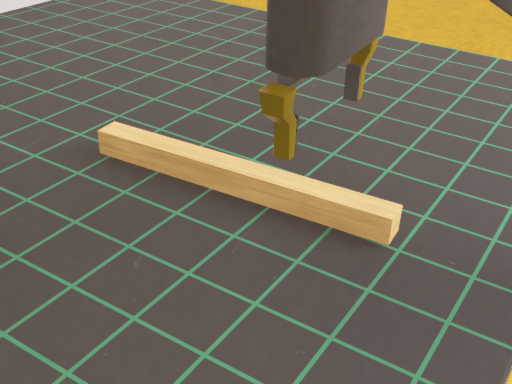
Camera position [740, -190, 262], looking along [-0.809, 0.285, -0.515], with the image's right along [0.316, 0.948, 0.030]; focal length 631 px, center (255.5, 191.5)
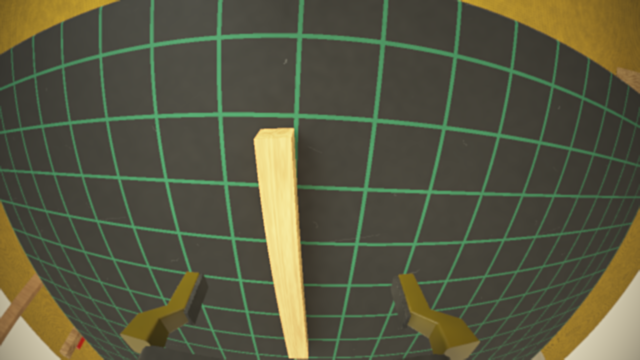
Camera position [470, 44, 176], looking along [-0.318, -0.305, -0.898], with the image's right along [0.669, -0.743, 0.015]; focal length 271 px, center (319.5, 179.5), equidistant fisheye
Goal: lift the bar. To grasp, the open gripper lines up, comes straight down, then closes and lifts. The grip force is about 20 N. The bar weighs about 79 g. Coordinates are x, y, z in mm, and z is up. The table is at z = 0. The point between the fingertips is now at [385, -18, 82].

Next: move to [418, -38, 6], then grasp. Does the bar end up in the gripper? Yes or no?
No

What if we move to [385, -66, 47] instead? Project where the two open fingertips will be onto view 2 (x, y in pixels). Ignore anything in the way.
[282, 277] and [421, 272]

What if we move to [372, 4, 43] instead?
[188, 227] and [339, 230]

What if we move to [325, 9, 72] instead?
[143, 286] and [281, 300]

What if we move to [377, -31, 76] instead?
[221, 290] and [391, 290]

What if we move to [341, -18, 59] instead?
[190, 283] and [331, 290]

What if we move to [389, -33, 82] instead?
[232, 290] and [413, 288]

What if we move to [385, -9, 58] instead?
[205, 242] and [372, 244]
